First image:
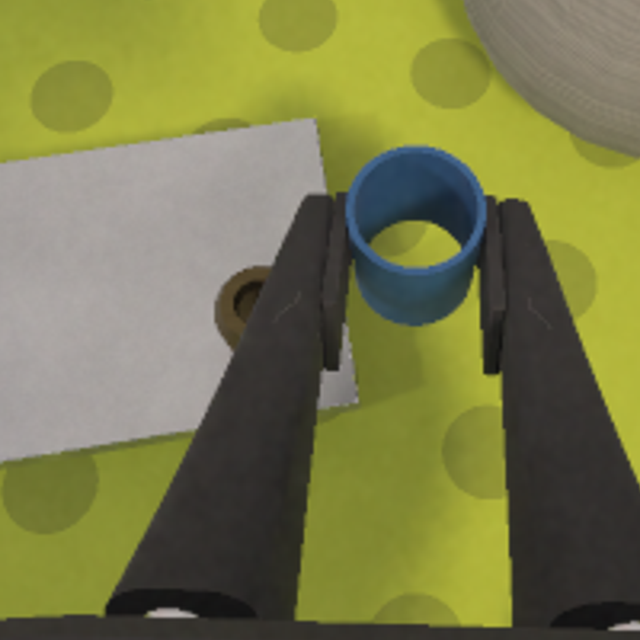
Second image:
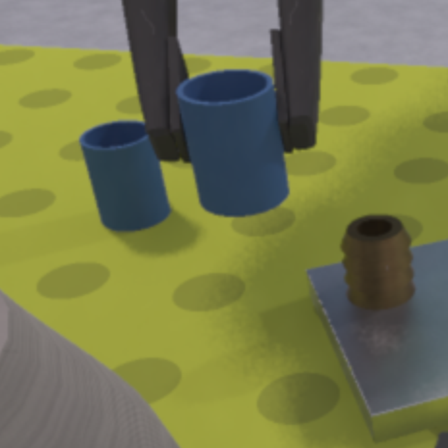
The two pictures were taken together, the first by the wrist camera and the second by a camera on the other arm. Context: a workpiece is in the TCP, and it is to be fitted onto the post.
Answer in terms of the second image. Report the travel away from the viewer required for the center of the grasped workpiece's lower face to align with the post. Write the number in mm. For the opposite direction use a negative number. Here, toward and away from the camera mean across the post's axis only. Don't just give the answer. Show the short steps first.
The second image: bottom at x=245, y=196, post at x=374, y=227
The first image: bottom at x=414, y=269, post at x=257, y=302
Let g be the gap along the axis, d the offset away from the second image's camera, and s the offset to the right in the second image
s ≈ -27.9 mm
In the second image it looks 9.6 mm out along the axis: 0.87 g + 0.49 d + 0.03 s = 9.6
In the first image it looks -6.9 mm out along the axis: 0.33 g - 0.83 d + 0.45 s = -6.9
Solving: g = 12.9 mm, d = -1.7 mm
=> 1.7
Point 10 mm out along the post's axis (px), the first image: x=248, y=285
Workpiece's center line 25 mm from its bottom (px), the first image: x=416, y=212
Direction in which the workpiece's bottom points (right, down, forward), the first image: [-0.01, 0.34, 0.94]
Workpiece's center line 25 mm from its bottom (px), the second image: x=226, y=91
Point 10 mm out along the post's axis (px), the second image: x=370, y=190
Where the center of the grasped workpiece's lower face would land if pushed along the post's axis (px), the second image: x=253, y=246
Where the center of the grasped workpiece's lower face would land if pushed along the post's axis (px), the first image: x=413, y=292

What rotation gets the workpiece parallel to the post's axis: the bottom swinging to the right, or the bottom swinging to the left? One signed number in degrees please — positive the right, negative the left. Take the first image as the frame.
0
